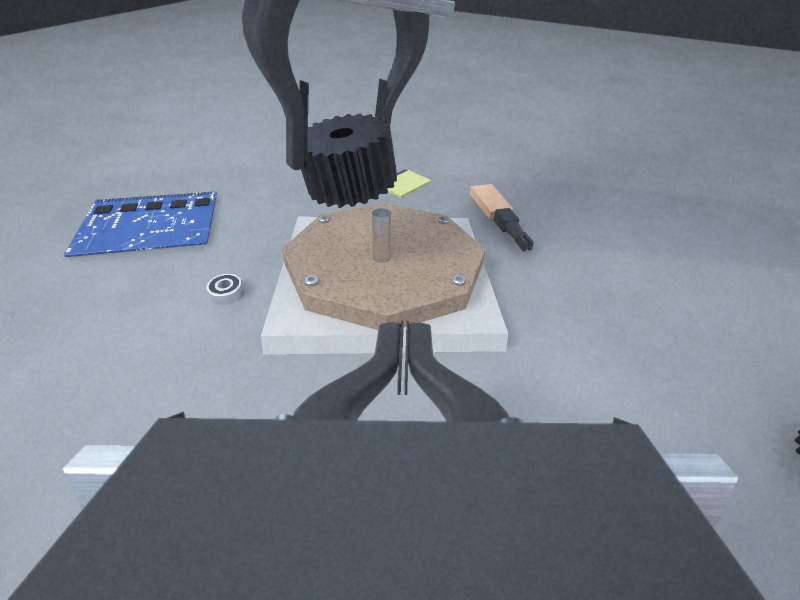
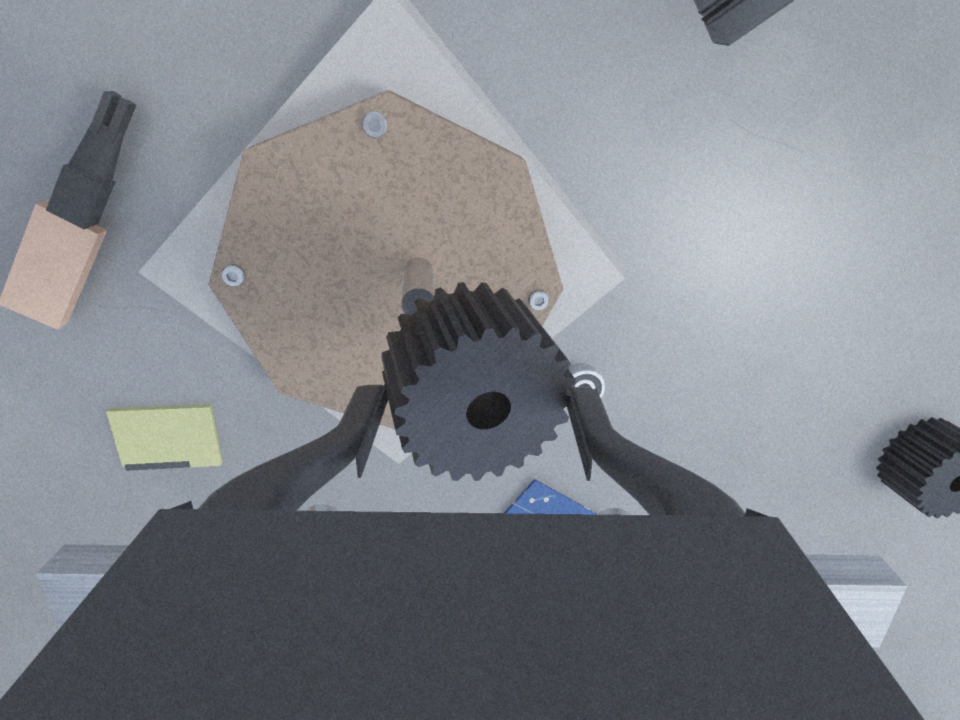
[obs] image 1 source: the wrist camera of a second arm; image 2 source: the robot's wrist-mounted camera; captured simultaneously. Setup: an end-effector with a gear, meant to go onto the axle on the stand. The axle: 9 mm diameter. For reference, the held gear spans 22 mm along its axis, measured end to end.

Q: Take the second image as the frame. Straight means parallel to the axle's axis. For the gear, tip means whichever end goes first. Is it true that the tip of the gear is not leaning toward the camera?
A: No
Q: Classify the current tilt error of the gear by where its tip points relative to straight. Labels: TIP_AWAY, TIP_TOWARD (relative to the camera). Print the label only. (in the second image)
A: TIP_TOWARD
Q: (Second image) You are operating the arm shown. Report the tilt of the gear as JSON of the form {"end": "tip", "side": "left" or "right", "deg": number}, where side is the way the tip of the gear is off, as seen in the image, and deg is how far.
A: {"end": "tip", "side": "left", "deg": 10}
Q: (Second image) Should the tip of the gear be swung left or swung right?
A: It should be swung right.
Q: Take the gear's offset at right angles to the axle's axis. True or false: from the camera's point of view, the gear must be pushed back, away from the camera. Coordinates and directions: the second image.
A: False
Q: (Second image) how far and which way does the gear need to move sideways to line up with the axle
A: 9.8 mm left
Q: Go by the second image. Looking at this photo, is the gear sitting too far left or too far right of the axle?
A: It's sitting too far right.
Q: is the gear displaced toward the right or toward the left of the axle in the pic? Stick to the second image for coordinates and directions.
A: toward the right
